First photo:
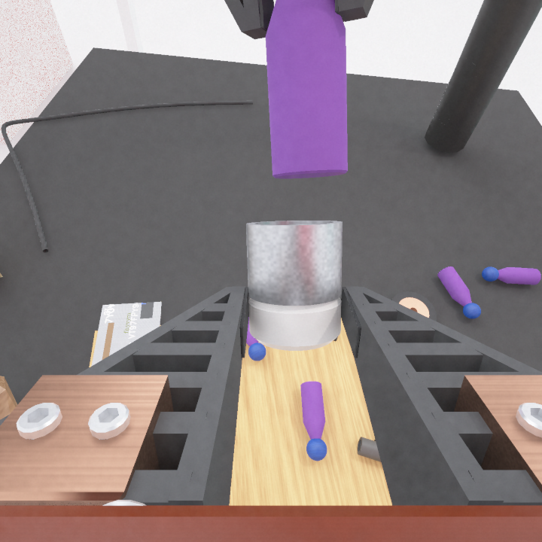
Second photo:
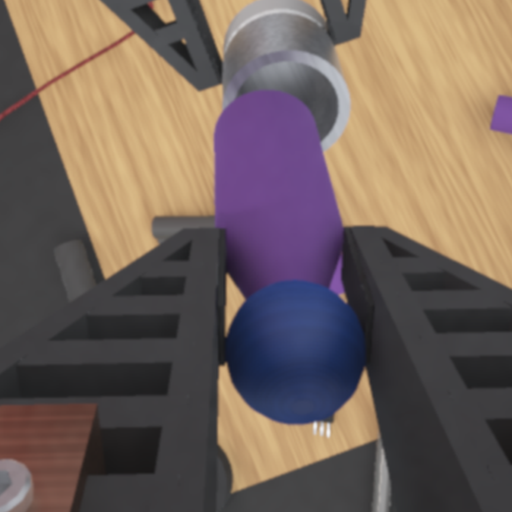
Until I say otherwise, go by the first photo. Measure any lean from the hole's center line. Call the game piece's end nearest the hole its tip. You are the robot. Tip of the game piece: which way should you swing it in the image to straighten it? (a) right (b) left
b
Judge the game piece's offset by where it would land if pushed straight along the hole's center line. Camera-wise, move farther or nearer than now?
Farther
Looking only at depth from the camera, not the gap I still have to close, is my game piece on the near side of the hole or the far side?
It's on the near side.
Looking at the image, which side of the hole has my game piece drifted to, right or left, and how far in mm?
Right, 3.9 mm
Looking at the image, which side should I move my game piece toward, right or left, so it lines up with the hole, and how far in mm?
Left, 3.9 mm
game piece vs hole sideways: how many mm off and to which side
3.9 mm, right
